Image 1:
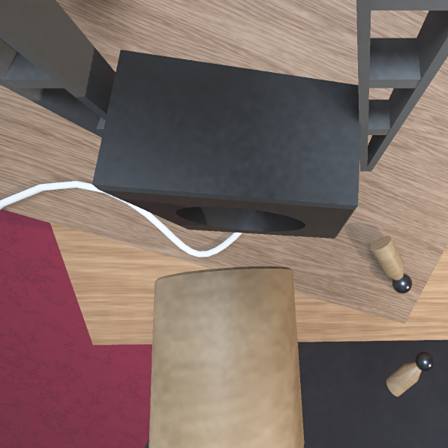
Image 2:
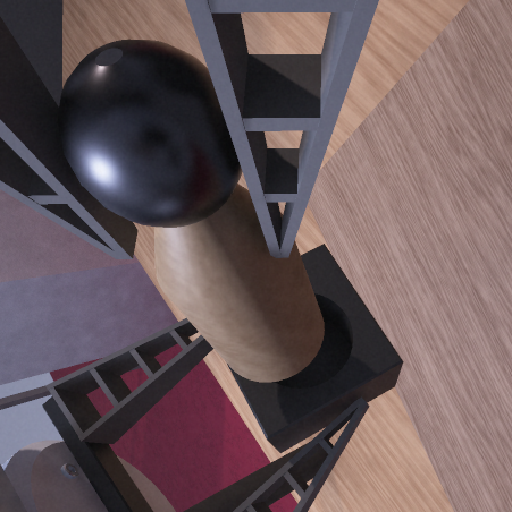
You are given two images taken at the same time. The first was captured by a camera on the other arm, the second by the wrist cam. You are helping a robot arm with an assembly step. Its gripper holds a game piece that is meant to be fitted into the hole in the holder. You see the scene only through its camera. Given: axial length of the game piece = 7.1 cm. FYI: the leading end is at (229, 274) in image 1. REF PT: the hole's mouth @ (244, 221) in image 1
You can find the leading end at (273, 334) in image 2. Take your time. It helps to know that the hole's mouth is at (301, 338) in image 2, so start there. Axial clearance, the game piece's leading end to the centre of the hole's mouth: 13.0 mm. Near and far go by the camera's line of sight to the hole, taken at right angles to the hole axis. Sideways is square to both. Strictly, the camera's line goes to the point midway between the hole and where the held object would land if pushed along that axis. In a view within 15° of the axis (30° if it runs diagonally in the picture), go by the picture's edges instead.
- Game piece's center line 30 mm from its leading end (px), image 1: (232, 432)
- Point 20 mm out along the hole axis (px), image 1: (235, 306)
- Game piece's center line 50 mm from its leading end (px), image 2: (186, 188)
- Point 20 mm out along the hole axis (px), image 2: (293, 307)
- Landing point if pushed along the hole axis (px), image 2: (280, 351)
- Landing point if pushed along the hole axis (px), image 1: (236, 215)

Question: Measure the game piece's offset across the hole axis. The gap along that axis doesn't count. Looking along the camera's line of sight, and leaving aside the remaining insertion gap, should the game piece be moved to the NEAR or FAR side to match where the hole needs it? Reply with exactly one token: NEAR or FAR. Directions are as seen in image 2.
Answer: FAR

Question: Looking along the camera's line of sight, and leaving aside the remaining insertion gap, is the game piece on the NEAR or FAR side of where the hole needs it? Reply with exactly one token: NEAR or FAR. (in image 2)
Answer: NEAR

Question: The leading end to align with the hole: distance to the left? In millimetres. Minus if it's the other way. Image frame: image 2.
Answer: -6.8

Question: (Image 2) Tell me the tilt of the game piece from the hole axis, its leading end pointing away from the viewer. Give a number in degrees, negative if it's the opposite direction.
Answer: -7

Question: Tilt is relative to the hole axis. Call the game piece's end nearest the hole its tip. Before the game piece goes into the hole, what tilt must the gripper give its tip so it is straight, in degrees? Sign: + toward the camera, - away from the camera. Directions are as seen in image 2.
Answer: -7°

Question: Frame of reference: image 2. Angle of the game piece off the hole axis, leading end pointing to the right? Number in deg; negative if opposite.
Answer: +5

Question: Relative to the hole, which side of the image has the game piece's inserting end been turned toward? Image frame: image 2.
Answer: Right

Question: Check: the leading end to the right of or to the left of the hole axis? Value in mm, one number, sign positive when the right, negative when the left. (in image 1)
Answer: -2.0

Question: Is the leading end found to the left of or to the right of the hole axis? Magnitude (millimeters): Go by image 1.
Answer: Left, 2.0 mm

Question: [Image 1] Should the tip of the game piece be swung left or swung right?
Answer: It should be swung right.
